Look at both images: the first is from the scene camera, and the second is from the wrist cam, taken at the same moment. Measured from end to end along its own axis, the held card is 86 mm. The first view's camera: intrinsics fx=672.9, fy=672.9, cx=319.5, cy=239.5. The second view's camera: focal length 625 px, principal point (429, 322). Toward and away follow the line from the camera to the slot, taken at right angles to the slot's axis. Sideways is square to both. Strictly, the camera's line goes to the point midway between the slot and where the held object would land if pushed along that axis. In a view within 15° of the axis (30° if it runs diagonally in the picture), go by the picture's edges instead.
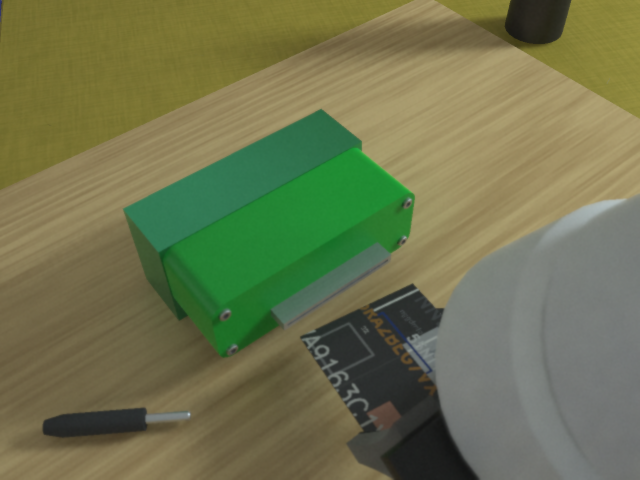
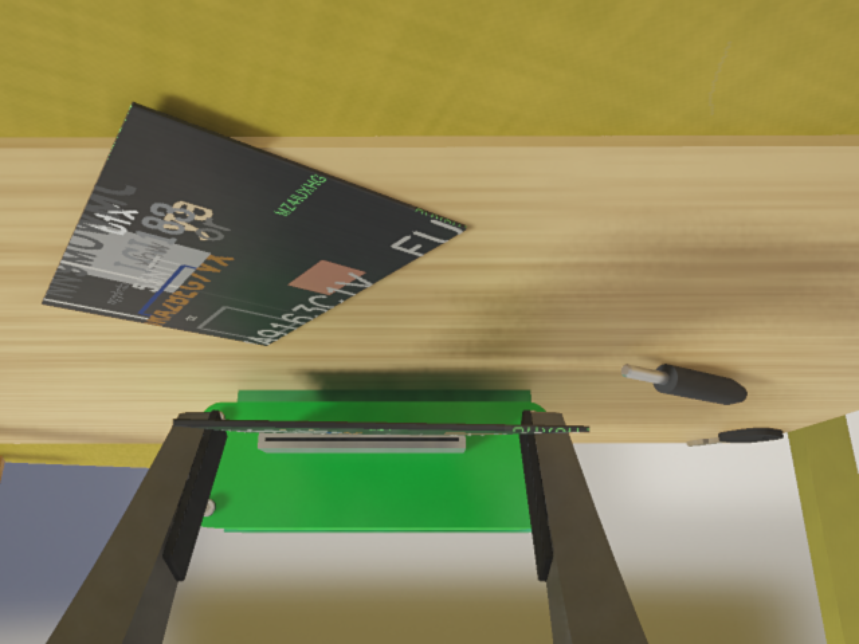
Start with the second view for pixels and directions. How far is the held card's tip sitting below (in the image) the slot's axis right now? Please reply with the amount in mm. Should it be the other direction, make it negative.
0
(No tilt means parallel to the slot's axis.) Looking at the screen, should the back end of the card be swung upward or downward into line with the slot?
upward
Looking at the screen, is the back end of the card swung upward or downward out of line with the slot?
downward
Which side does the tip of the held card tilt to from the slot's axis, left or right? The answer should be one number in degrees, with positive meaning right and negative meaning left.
-9.5
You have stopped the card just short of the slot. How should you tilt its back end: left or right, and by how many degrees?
Left, 9.5°
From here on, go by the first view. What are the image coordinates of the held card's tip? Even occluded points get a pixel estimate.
(357, 309)
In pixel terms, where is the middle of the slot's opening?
(339, 291)
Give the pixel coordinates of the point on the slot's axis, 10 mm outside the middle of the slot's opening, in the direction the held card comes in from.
(354, 306)
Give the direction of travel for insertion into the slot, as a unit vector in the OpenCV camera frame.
[-0.62, -0.59, 0.52]
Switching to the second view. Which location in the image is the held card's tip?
(357, 432)
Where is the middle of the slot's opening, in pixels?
(361, 439)
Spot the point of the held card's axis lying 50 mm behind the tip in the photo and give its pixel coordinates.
(371, 429)
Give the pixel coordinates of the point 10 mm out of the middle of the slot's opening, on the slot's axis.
(358, 433)
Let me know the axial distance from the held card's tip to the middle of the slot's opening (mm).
12 mm
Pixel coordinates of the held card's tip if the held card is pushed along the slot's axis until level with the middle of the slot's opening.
(361, 439)
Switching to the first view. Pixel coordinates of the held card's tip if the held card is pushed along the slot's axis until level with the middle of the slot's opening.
(339, 291)
